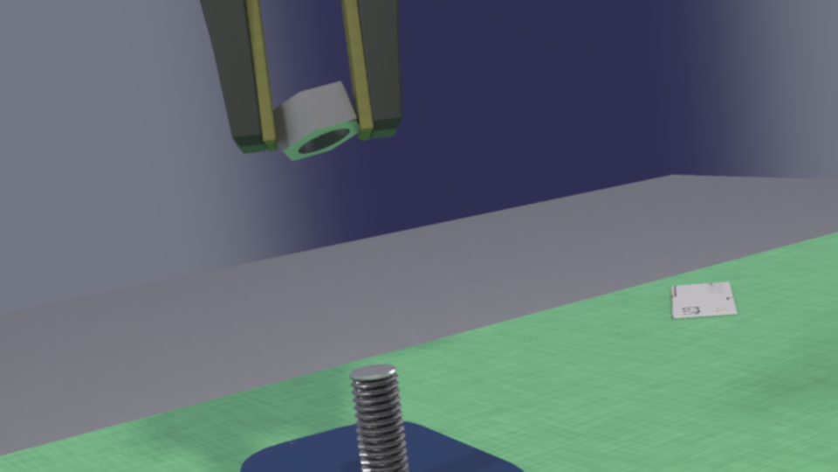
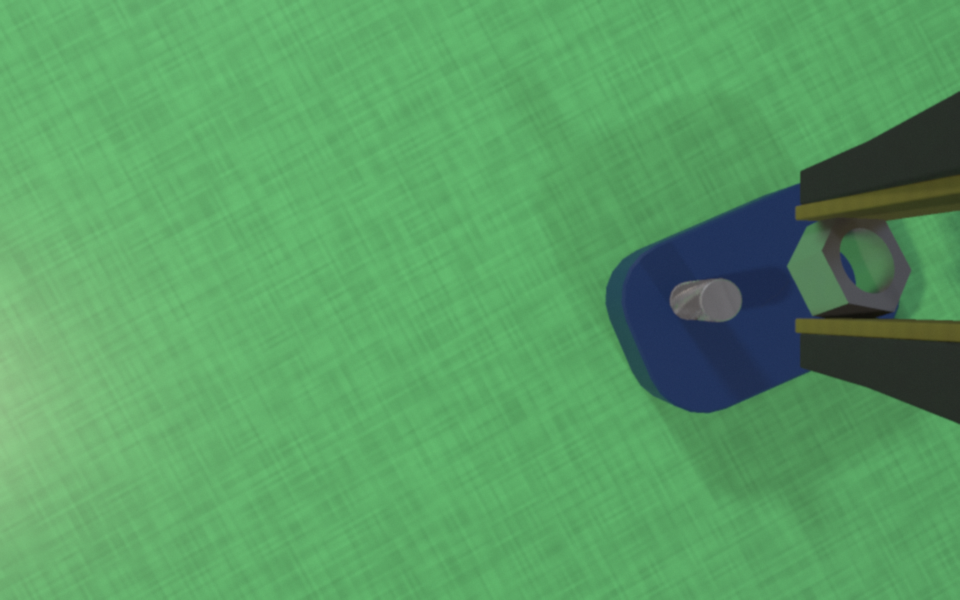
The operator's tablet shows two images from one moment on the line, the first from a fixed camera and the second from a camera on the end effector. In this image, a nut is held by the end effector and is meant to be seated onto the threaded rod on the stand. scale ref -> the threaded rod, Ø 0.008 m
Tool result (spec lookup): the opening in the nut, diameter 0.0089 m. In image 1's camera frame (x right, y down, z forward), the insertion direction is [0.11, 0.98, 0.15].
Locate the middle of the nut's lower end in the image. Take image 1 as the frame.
[324, 141]
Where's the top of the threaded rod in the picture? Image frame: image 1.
[373, 369]
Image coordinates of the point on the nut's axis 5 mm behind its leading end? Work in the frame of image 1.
[312, 113]
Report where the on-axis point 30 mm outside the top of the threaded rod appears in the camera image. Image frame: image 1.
[350, 185]
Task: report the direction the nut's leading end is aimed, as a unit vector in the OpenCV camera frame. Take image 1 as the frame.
[0.40, 0.91, -0.15]
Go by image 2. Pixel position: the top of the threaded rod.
[721, 300]
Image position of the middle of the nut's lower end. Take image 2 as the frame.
[829, 275]
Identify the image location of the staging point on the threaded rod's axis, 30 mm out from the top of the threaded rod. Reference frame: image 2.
[787, 299]
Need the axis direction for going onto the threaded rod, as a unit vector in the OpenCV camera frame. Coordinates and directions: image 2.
[-0.04, 0.00, 1.00]
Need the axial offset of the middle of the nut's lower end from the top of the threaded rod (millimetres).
37
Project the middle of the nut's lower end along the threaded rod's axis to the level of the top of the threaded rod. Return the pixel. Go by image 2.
[737, 282]
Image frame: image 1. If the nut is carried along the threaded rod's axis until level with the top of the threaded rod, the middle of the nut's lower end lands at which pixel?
[352, 368]
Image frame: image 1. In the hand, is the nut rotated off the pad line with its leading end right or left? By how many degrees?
15° right
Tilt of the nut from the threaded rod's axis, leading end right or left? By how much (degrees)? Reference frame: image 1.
16° right
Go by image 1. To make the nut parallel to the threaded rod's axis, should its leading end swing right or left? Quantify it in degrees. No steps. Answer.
16° left
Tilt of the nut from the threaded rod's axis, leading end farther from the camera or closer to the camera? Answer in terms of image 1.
closer
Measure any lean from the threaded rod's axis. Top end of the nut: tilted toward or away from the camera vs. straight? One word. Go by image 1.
away
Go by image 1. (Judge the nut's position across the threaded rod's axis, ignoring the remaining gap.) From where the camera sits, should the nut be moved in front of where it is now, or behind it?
in front
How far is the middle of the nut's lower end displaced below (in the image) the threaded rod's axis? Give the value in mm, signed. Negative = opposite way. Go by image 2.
-3
